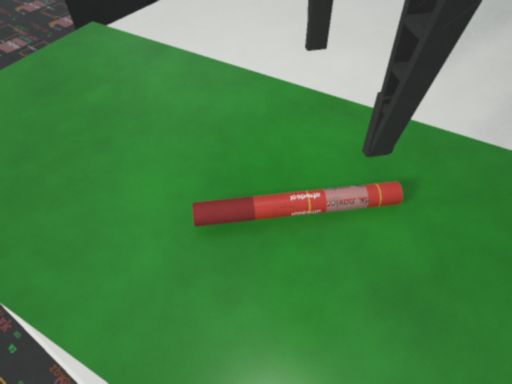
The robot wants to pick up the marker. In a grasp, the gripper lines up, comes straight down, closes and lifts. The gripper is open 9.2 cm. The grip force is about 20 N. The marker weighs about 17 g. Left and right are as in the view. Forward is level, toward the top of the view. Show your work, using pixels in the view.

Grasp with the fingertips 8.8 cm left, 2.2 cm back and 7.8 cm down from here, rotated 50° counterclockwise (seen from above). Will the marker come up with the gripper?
Open fingertips: (141, 188) and (255, 242)
Their height above the table: 0.9 cm
Way in: clear.
The fingers overlap it by 0.7 cm from their tips.
They only catch its edge, so the first finger pushes it aside.
Answer: No
